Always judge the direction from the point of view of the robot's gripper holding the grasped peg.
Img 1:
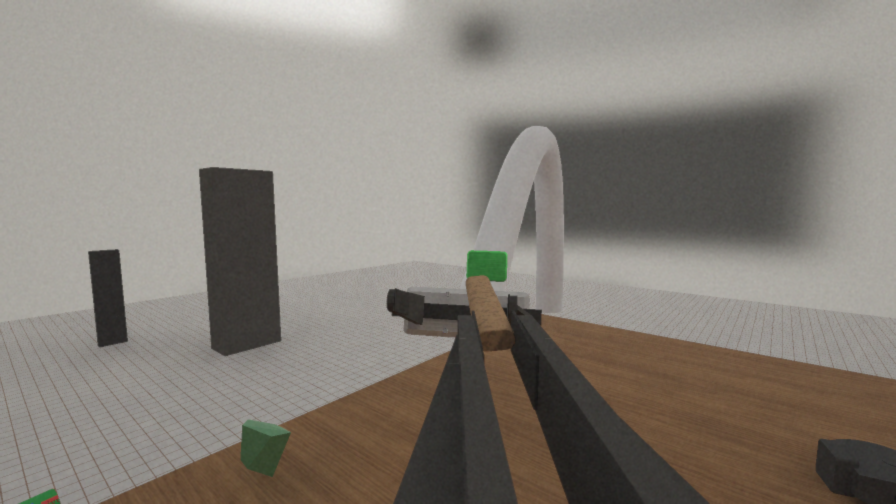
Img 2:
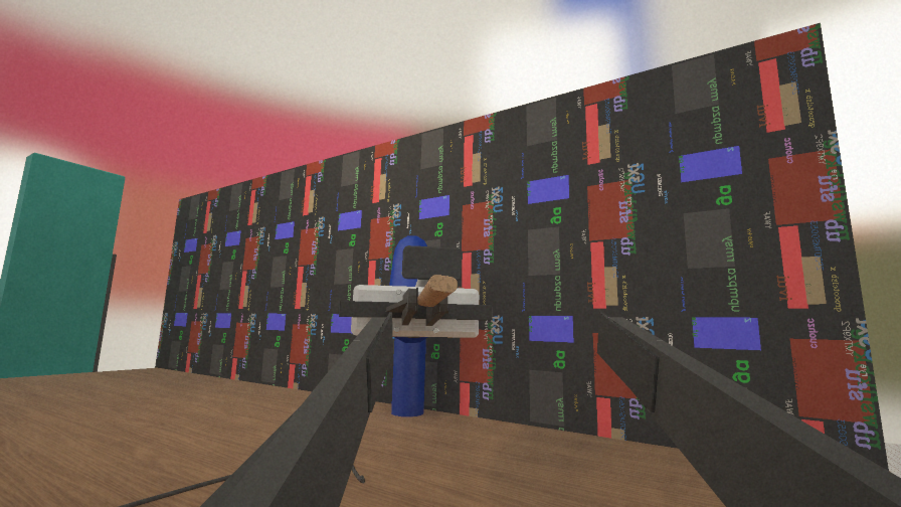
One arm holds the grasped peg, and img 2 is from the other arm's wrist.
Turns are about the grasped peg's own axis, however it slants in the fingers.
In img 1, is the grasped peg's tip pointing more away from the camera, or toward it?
away
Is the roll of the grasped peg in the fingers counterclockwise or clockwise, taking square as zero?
counterclockwise
